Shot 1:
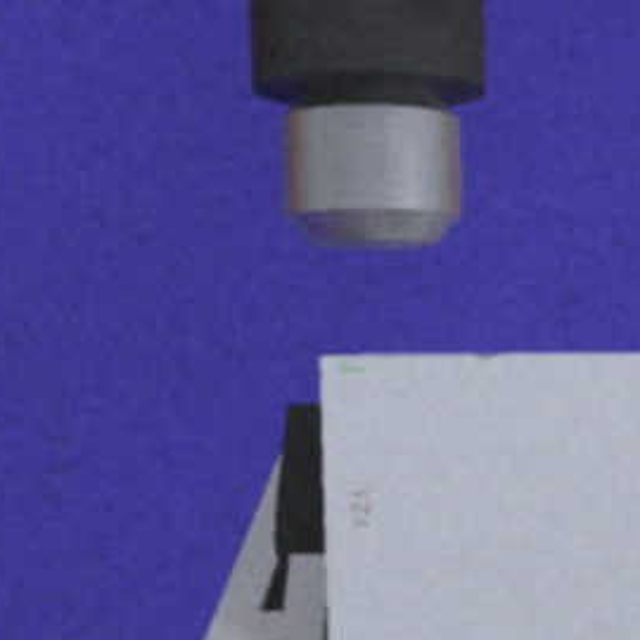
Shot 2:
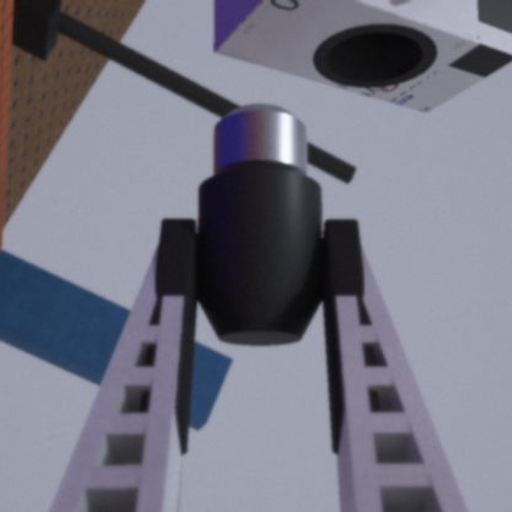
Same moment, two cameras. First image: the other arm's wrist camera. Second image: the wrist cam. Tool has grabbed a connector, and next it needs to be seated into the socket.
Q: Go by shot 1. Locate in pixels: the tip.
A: [373, 244]
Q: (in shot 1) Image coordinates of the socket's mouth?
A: [501, 356]
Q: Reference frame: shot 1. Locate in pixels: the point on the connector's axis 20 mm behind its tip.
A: [368, 26]
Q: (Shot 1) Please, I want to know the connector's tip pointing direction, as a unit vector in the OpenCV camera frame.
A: [0.01, 0.99, 0.14]
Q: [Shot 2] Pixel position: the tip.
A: [260, 118]
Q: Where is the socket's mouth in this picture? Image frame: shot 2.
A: [374, 58]
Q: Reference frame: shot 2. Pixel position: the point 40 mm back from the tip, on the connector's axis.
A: [260, 335]
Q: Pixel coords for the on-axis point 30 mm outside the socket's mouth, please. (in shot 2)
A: [379, 214]
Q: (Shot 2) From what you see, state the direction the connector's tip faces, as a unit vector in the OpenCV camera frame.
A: [-0.01, -0.98, 0.22]
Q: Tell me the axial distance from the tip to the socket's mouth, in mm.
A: 10.9 mm
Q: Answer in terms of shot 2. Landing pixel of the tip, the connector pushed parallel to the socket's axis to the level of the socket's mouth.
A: [260, 63]
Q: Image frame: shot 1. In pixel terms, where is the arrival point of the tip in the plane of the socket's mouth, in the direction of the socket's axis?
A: [376, 359]
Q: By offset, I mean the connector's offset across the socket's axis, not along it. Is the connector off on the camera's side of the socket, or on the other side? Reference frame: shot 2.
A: the other side
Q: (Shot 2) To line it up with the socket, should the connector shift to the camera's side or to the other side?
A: the camera's side
